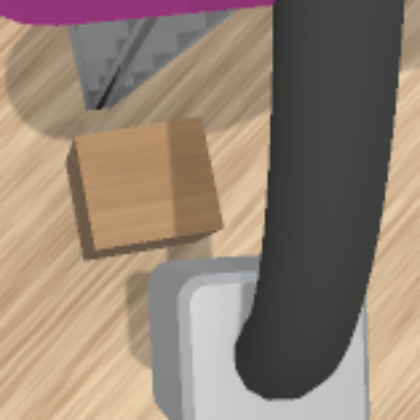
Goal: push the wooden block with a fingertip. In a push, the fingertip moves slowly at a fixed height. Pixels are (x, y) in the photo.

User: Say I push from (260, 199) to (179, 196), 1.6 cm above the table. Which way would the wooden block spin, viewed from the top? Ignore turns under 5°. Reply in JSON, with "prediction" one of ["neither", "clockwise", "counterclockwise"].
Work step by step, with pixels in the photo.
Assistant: In the photo, it goes mostly left.
The center of mass is at (139, 192).
The push's line passes through the center of mass.
Pushing left, through the center of mass, slides it with almost no turn.
Answer: {"prediction": "neither"}
